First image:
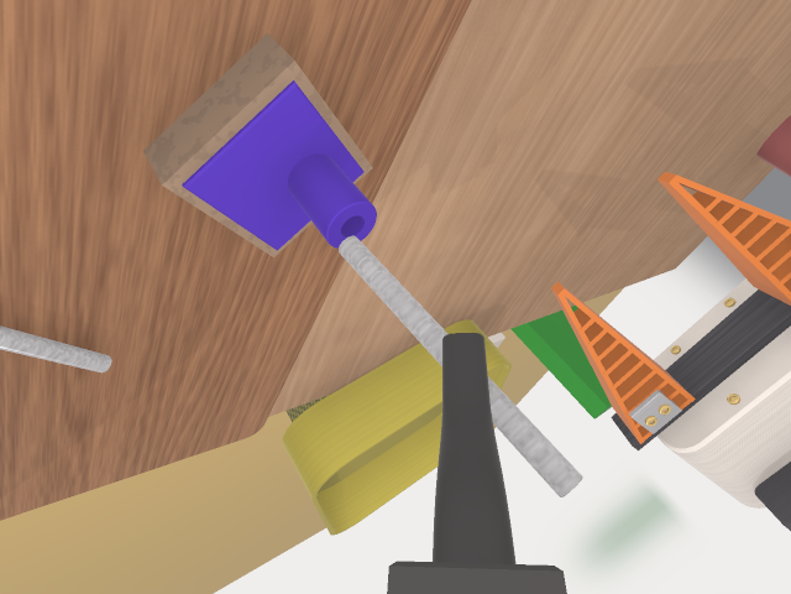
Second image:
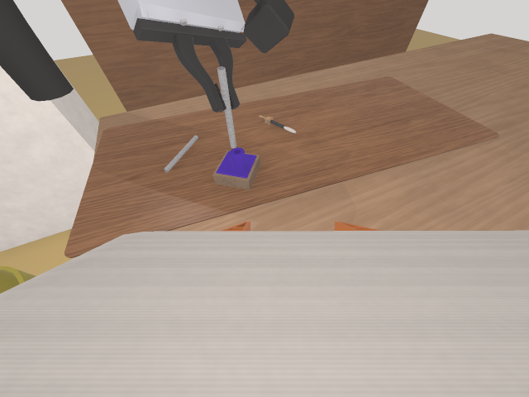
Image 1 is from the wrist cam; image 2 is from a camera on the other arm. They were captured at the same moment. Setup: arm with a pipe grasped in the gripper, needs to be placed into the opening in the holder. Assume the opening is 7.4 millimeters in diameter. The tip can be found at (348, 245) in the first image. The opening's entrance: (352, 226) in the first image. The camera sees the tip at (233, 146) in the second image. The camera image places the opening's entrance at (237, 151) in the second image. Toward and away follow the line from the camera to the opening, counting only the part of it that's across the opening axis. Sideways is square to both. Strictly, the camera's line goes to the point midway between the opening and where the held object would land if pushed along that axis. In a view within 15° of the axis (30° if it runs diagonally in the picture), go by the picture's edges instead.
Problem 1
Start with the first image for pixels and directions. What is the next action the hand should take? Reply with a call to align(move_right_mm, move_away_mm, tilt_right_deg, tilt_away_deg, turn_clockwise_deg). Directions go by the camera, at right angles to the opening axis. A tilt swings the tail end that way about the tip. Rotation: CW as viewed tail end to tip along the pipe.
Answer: align(4.1, 1.7, -4, -5, 0)

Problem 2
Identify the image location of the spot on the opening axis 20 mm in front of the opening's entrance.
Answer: (393, 276)

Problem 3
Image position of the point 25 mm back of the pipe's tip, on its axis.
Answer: (408, 310)

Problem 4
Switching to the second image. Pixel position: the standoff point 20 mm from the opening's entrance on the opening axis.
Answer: (234, 135)

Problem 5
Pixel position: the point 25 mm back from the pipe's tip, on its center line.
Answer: (230, 126)

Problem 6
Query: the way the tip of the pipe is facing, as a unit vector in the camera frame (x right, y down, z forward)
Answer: [-0.01, 0.54, 0.84]

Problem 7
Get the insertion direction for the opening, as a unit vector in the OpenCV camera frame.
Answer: [0.03, 0.62, 0.78]

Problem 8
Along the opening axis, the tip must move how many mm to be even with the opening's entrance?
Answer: 5.0 mm

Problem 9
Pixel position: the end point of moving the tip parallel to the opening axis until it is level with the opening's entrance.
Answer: (234, 150)

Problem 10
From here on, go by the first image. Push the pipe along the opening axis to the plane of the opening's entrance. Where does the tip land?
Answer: (338, 233)

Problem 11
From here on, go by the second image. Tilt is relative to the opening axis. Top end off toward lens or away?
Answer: toward

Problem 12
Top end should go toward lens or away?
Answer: away
